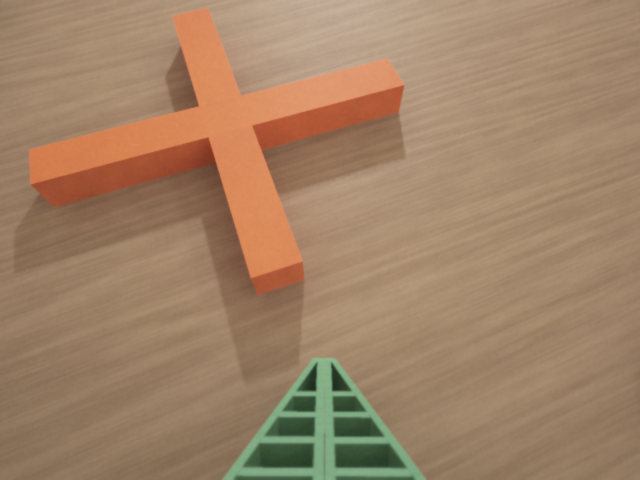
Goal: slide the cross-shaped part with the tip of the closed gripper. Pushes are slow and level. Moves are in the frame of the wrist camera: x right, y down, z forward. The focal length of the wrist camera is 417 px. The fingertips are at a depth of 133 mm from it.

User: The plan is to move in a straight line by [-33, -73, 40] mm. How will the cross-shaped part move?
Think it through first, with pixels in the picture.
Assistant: The push goes from [324, 374] to [244, 167].
In the picture, it goes mostly up.
The center of mass is at [229, 129]. Projected to the push's height, it's at [227, 122].
The push's line passes through the center of mass.
Pushing up, through the center of mass, slides it with almost no turn.
Answer: It slides along with almost no turn.
